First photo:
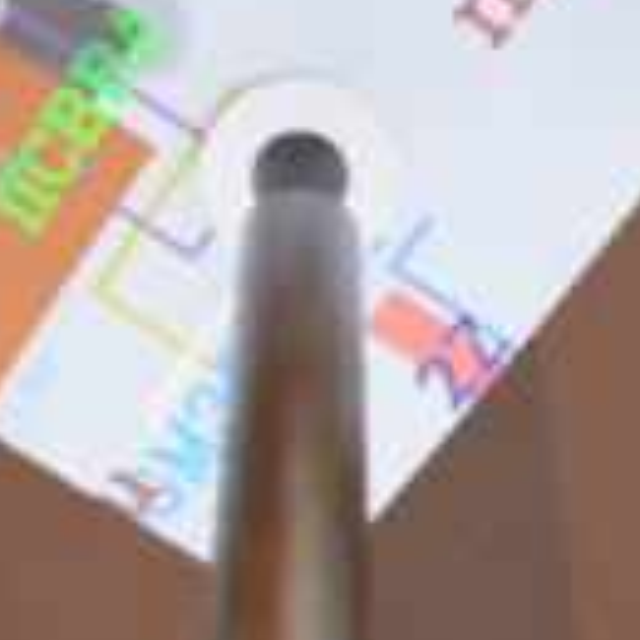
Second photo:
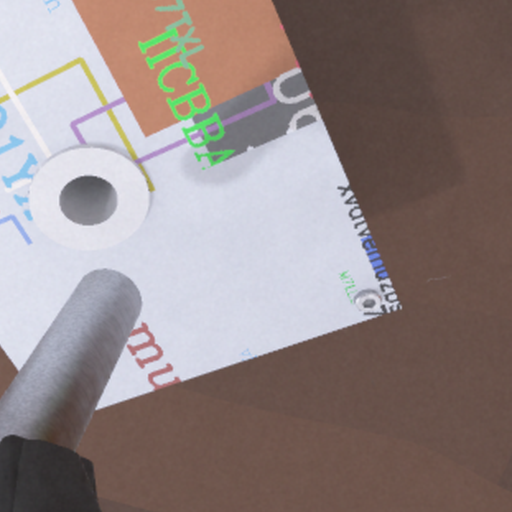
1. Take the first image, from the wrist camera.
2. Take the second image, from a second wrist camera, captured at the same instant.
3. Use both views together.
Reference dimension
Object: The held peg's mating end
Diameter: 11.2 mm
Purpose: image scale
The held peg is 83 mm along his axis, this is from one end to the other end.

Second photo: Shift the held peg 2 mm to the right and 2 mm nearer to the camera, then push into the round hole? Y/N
No. That move goes the wrong way. Tilt the held peg's rear end 17 degrees to the right and 12 degrees further from the camera, pivoting on its tip. Shift the held peg 2 mm to the left and 2 mm nearer to the camera. Then guide it straight in.
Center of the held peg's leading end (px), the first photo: (300, 238)
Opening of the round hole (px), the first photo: (299, 178)
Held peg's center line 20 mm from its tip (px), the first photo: (295, 400)
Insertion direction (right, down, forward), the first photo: [0.00, -0.34, 0.94]
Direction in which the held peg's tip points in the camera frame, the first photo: [0.02, -0.64, 0.77]
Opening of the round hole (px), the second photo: (88, 201)
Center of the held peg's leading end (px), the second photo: (108, 299)
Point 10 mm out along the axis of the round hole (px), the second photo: (89, 227)
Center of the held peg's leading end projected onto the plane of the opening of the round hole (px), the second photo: (101, 207)
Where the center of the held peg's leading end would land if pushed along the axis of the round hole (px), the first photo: (300, 154)
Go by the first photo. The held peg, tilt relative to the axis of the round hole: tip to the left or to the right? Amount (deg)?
1 degree right
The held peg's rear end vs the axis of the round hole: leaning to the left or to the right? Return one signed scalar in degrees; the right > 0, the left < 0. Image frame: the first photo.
-1
